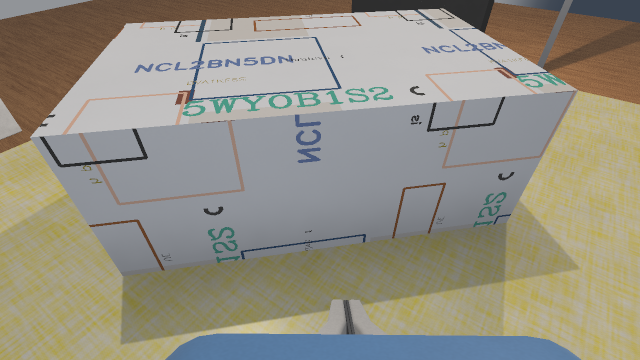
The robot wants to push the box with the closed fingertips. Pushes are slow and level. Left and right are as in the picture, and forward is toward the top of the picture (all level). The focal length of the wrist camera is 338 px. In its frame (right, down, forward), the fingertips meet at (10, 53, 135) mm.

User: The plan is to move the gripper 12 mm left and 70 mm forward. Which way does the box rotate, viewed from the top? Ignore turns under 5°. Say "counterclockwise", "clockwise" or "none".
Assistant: none

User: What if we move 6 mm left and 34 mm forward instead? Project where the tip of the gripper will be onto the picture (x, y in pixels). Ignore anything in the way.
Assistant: (330, 244)

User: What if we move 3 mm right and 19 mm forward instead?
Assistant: (349, 271)

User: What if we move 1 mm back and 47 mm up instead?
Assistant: (353, 238)
